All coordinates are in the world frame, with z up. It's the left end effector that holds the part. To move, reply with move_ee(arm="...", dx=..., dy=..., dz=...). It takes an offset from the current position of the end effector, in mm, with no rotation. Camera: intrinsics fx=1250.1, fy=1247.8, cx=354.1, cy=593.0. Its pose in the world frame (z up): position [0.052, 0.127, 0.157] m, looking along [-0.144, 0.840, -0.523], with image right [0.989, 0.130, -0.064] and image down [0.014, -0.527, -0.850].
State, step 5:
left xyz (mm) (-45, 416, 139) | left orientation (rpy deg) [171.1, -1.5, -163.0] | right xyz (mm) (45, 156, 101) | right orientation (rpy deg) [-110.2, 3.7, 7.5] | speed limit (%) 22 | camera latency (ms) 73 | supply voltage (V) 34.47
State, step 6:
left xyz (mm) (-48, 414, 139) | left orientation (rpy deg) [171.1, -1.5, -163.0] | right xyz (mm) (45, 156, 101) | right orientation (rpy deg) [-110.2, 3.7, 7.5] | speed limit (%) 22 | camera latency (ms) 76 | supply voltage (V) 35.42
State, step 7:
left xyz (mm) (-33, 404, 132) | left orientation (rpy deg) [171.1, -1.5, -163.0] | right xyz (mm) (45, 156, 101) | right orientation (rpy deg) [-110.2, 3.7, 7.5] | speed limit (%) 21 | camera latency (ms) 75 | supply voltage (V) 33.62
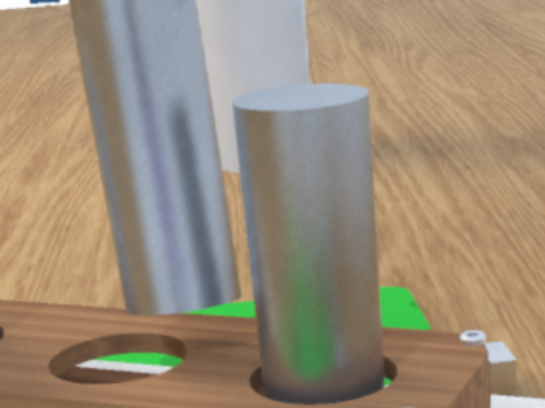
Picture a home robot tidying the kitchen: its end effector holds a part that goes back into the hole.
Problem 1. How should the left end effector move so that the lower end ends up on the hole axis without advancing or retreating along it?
move_ee(arm="left", dx=-16, dy=-4, dz=0)
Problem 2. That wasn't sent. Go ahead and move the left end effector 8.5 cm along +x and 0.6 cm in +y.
move_ee(arm="left", dx=85, dy=6, dz=0)
